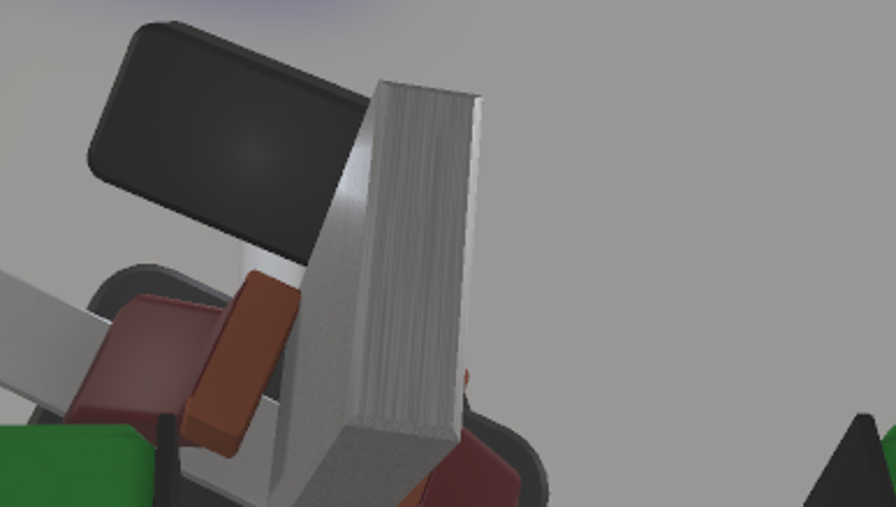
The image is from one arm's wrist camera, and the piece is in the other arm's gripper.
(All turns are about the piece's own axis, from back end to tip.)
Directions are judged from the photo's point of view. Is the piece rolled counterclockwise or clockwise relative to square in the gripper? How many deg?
counterclockwise, 17°
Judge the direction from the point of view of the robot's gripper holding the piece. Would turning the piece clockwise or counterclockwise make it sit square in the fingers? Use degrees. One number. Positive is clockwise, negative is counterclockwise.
-17
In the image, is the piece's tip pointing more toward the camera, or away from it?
toward
